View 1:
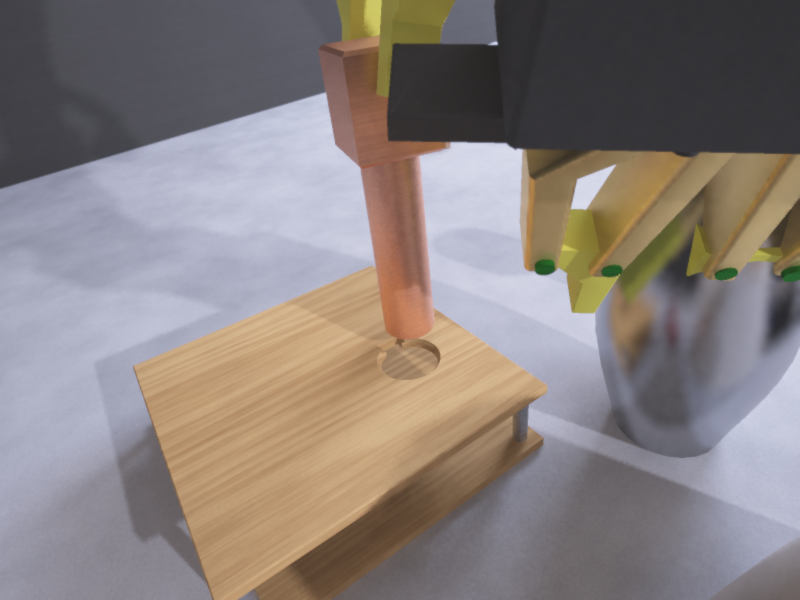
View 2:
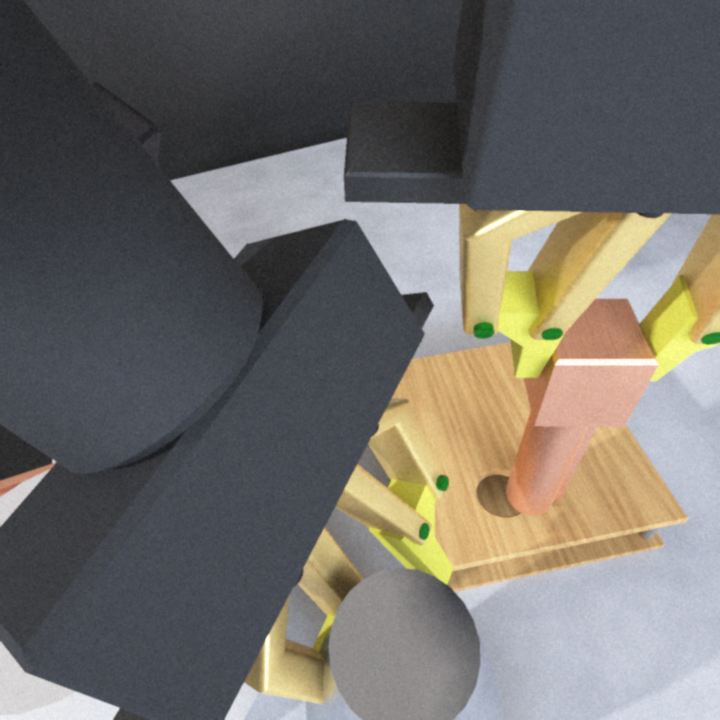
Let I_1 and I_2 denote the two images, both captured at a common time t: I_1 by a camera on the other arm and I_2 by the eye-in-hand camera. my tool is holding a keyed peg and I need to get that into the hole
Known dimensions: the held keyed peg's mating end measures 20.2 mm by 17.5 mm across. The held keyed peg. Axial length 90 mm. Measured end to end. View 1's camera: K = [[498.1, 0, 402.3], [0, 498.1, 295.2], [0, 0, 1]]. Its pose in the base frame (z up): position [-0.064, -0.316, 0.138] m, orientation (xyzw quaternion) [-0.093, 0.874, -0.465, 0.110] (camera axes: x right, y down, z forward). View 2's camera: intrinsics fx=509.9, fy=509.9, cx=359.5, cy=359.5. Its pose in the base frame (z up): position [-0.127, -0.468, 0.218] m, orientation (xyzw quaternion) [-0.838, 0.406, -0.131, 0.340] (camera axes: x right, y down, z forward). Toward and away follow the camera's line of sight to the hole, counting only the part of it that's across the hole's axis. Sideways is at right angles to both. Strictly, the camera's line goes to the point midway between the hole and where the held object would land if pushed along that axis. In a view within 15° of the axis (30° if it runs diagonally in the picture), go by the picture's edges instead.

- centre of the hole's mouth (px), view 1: (408, 358)
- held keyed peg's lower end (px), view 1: (409, 325)
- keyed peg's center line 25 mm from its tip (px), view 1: (402, 263)
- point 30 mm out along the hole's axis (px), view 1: (399, 283)
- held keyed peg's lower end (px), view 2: (528, 495)
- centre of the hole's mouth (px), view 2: (501, 492)
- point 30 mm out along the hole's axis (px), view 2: (514, 451)
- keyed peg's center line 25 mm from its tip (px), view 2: (542, 461)
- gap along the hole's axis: 6.5 mm
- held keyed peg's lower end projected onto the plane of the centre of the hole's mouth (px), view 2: (525, 503)
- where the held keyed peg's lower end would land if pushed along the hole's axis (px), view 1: (411, 340)
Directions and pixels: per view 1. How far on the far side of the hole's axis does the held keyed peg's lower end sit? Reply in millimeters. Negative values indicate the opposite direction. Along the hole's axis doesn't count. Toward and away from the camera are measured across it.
9.7
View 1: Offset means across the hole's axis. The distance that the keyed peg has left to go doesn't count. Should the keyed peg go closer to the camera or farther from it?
Closer
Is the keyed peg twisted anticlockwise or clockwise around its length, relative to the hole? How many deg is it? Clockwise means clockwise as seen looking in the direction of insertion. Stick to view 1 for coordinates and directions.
13 degrees clockwise
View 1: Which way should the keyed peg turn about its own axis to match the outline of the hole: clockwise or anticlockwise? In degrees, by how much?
13 degrees anticlockwise
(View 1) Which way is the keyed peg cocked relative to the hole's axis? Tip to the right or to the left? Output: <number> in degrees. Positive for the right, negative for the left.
0
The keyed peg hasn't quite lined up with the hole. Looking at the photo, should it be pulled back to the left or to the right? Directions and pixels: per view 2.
It should be pulled back to the left.
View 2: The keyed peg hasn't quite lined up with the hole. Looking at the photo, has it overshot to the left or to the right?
It has overshot to the right.
